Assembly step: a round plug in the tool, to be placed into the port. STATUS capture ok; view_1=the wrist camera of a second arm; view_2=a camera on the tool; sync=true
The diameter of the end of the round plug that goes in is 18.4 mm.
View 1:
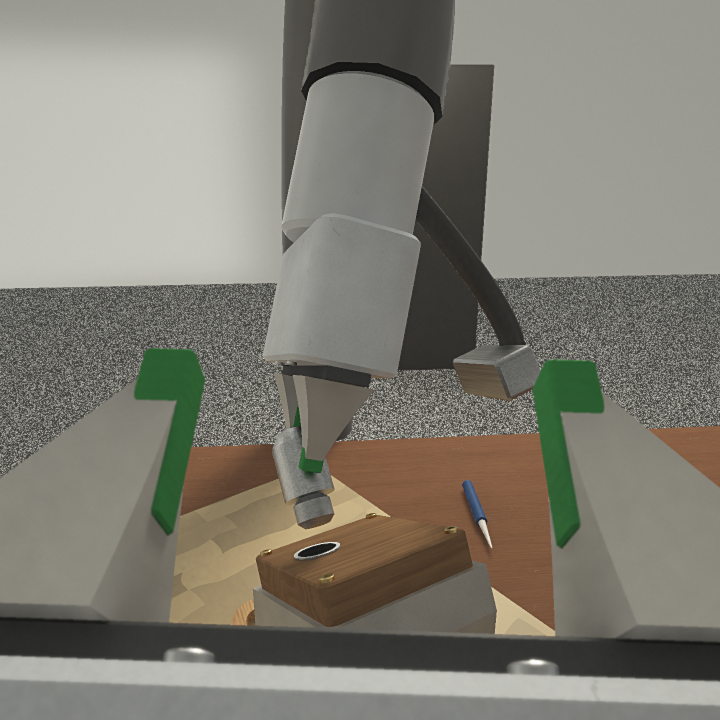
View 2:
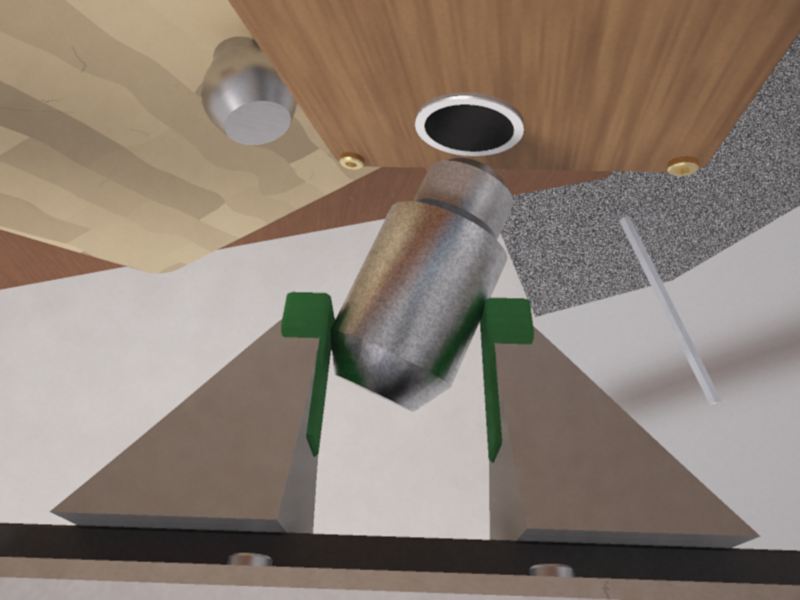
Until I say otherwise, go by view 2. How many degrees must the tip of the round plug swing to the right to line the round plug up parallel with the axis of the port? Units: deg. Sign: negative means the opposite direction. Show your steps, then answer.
Tip at (475, 176)
30 mm back along its center line: (413, 308)
If it were straight, that would be at (460, 321)
The difference has a component of 47.8 px to the left
At about 5.24 px/mm, that's 47.8 / 5.24 = 9.1 mm
Its tail end leans asin(9.1 / 30) = 18° that way, so its tip points to the right
Answer: -18
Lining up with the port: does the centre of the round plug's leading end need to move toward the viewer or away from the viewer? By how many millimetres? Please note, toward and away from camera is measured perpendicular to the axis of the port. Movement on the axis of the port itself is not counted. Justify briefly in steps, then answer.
View 2: tip at (475, 176), port at (468, 129)
View 1: tip at (317, 525), port at (317, 549)
Let g be the gap along the axis, d the offset away from view 2's camera, and s the offset to the right in view 2
s ≈ 2.5 mm
In view 2 it looks 8.9 mm out along the axis: 0.86 g + 0.5 d - 0.01 s = 8.9
In view 1 it looks 2.9 mm across the axis (right is positive): -0.97 d + 0.22 s = 2.9
Solving: g = 11.8 mm, d = -2.4 mm
Answer: away, 2.4 mm
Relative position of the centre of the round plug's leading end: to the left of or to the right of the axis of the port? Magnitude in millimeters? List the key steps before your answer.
Tip at (475, 176), port at (468, 129)
Gap along the axis ≈ 11.7 mm
Pushed straight in, it lands at (481, 124)
Its miss has a component of 11.9 px to the right
Scale that way ≈ 4.81 px/mm
Offset = 11.9 / 4.81 = 2.5 mm
Answer: right, 2.5 mm
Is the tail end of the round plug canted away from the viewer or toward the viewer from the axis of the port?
toward
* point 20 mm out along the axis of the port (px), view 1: (307, 509)
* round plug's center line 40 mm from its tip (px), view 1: (296, 446)
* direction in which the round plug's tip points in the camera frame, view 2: [0.42, -0.89, 0.19]
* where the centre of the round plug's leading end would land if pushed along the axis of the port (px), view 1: (323, 549)
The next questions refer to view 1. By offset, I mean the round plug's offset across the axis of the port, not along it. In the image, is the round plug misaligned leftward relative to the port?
No
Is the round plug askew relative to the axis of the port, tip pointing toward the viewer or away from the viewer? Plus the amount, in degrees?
toward, 18°
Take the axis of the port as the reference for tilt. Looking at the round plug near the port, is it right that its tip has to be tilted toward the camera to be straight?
No
